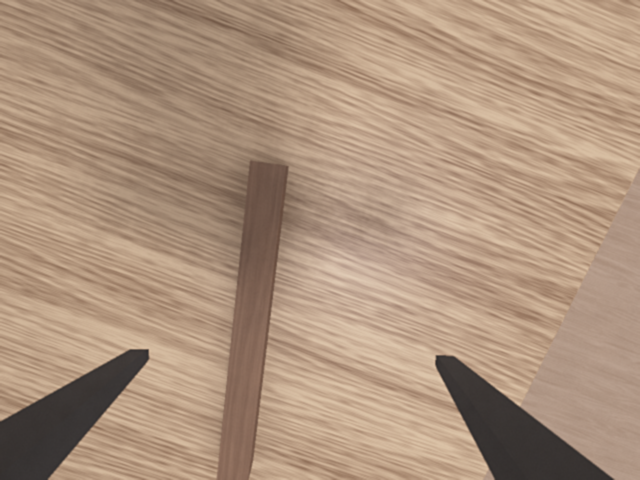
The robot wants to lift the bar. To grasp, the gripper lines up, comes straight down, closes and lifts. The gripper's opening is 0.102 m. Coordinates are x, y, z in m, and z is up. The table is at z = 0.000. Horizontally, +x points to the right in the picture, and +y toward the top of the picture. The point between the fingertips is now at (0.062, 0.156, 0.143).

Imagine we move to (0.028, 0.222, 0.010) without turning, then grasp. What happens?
It's held firmly, and lifts cleanly.

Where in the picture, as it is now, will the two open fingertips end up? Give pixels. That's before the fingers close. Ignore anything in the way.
(178, 171) and (331, 174)
